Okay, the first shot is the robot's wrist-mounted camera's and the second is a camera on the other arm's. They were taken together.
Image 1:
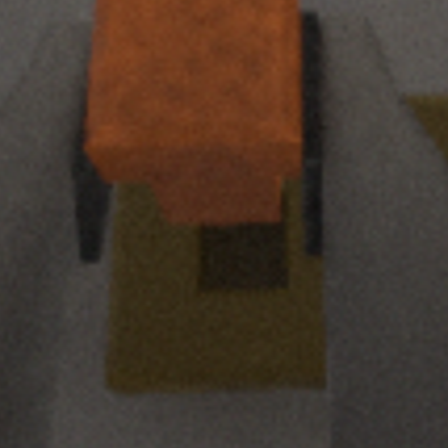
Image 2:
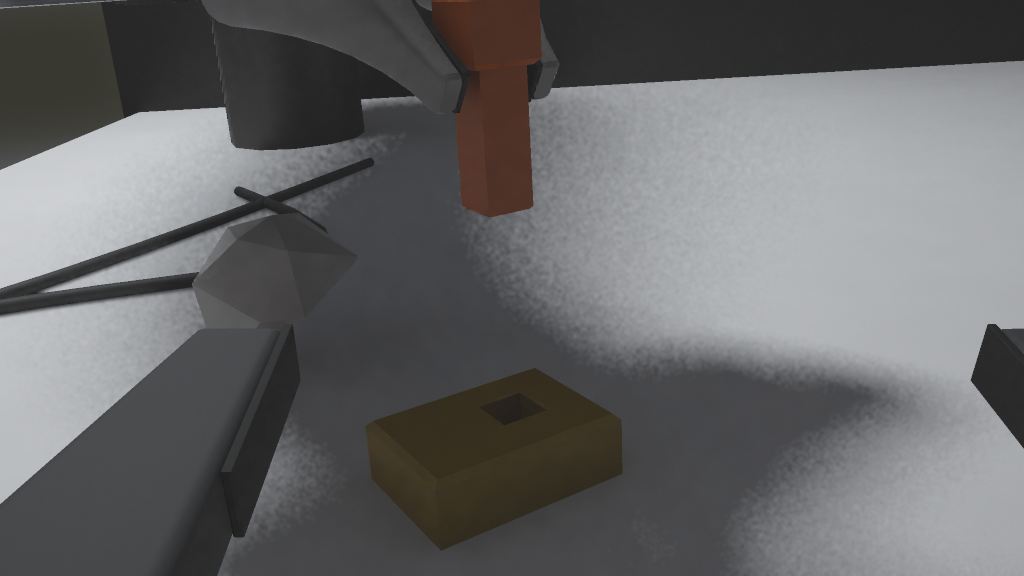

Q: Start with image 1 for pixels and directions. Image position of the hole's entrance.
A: (243, 240)
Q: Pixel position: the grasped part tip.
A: (226, 164)
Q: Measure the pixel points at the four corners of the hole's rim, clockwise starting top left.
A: (200, 194), (287, 191), (287, 288), (197, 291)
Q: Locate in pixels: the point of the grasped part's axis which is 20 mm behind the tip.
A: (211, 100)
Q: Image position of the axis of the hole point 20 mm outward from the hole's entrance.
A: (234, 202)
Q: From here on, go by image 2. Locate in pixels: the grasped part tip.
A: (497, 208)
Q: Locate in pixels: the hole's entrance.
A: (512, 406)
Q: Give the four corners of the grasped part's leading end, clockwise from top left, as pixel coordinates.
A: (466, 208), (504, 200), (529, 208), (489, 217)
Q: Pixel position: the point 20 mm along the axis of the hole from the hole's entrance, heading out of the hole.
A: (506, 307)
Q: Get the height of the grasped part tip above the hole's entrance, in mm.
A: 38
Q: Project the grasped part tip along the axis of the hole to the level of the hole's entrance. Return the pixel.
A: (509, 405)
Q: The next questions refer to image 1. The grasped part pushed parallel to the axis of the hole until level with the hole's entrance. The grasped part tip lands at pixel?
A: (245, 247)
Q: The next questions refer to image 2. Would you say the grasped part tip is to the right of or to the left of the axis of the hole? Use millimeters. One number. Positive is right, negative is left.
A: -1
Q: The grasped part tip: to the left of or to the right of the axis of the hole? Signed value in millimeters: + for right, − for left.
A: -1
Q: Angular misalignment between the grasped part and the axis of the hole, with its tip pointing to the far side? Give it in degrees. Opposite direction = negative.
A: 0
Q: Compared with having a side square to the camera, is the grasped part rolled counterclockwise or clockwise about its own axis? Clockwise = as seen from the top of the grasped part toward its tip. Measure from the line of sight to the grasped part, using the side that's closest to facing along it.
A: Counterclockwise
